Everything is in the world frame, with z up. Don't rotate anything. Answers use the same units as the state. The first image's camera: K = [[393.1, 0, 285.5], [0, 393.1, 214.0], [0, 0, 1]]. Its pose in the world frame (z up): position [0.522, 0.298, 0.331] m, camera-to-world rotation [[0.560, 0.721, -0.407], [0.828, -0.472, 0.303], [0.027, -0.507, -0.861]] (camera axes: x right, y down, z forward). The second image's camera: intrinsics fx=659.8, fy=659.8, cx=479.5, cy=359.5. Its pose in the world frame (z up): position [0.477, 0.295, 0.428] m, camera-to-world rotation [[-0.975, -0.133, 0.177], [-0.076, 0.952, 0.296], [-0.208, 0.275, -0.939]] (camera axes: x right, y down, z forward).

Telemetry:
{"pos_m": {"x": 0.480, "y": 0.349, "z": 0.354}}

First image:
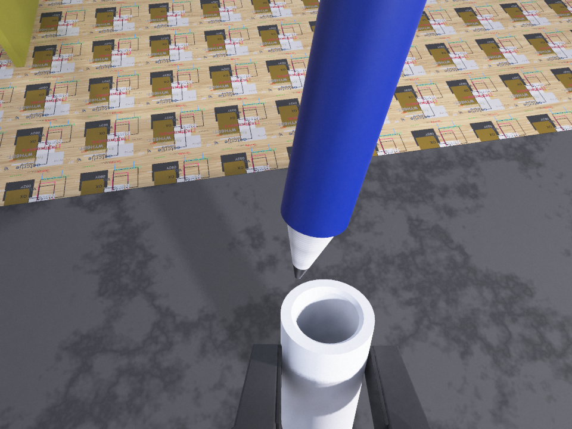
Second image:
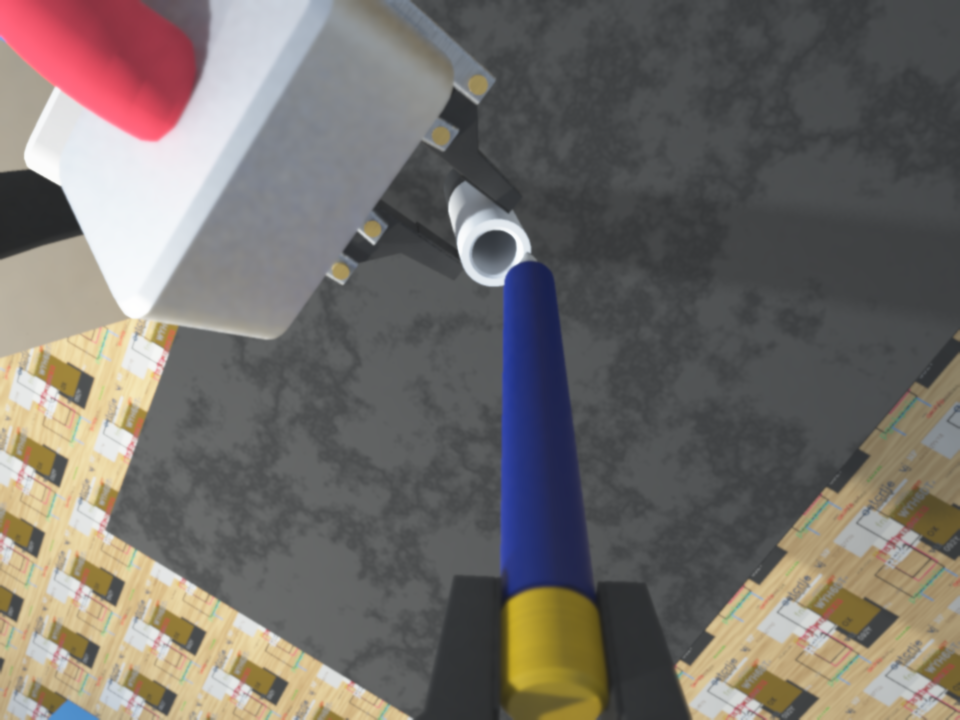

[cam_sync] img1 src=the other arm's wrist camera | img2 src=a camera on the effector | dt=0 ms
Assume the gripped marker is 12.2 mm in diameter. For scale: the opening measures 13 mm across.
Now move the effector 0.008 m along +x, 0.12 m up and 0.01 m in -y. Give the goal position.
{"x": 0.488, "y": 0.339, "z": 0.474}
